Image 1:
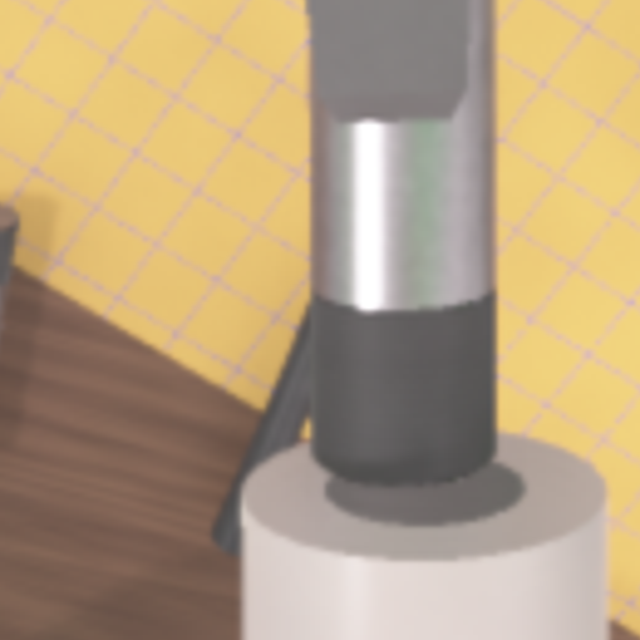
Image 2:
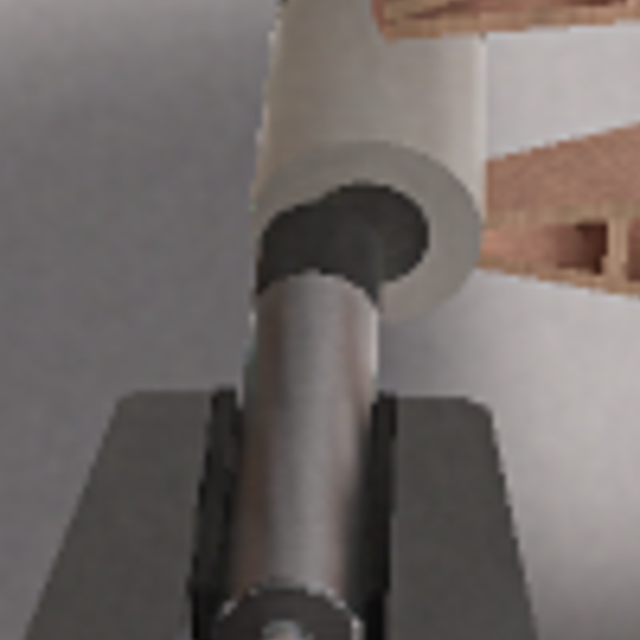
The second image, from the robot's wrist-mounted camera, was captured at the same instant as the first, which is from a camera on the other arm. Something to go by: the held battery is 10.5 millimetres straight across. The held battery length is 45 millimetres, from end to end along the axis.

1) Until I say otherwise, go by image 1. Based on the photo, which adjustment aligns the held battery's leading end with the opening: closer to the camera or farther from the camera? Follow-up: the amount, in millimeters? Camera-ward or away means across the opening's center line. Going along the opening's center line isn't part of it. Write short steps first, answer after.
Image 1: tip at [404, 456], opening at [425, 487]
Image 2: tip at [320, 248], opening at [365, 235]
Let g be the gap along the axis, d the offset away from image 1's camera, and s the offset to the right in image 1
s ≈ -1.2 mm
In image 1 it looks 1.7 mm out along the axis: 0.94 g + 0.35 d = 1.7
In image 2 it looks -3.7 mm across the axis (right is positive): -1.0 d - 0.06 s = -3.7
Solving: g = 0.4 mm, d = 3.8 mm
So: 3.8 mm closer
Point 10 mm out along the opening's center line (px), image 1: [424, 307]
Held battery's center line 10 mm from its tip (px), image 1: [403, 281]
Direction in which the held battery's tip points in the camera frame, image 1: [0.00, 1.00, 0.06]
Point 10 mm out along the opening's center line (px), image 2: [360, 310]
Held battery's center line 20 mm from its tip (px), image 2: [307, 405]
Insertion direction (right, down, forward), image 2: [0.05, -0.62, 0.78]
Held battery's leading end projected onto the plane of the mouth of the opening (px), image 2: [321, 245]
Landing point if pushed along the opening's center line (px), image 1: [404, 462]
